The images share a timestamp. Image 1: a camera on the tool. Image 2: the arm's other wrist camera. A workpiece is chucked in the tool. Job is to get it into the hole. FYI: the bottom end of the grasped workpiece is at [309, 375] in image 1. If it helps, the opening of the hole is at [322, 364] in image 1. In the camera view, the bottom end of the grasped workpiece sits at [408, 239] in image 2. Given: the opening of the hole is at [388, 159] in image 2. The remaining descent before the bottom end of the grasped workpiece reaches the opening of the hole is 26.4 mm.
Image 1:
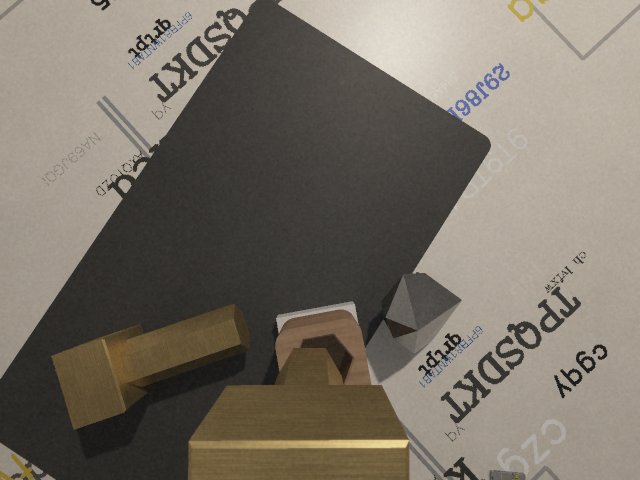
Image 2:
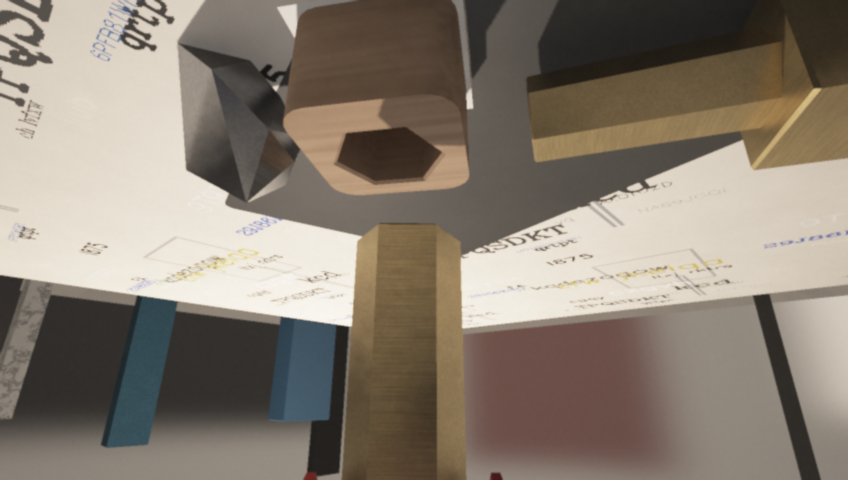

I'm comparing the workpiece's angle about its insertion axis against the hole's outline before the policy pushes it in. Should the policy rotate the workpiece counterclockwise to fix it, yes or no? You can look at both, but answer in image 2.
Yes.
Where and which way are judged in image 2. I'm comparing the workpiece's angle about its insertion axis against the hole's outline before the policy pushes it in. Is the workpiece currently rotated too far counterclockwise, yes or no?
No.
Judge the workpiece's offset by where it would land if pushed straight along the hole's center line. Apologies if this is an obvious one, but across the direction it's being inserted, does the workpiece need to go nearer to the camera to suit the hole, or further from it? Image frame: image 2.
nearer
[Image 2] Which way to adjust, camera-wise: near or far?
Near.
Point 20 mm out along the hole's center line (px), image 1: [323, 376]
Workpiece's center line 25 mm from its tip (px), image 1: [308, 395]
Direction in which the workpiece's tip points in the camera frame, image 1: [-0.01, 0.04, 1.00]
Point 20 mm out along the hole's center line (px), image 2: [386, 216]
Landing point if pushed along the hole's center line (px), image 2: [410, 164]
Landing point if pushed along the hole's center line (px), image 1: [310, 359]
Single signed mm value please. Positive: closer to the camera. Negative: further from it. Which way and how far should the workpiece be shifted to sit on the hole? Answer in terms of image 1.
-2.7
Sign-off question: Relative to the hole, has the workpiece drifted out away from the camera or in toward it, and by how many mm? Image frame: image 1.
In toward the camera, 2.7 mm
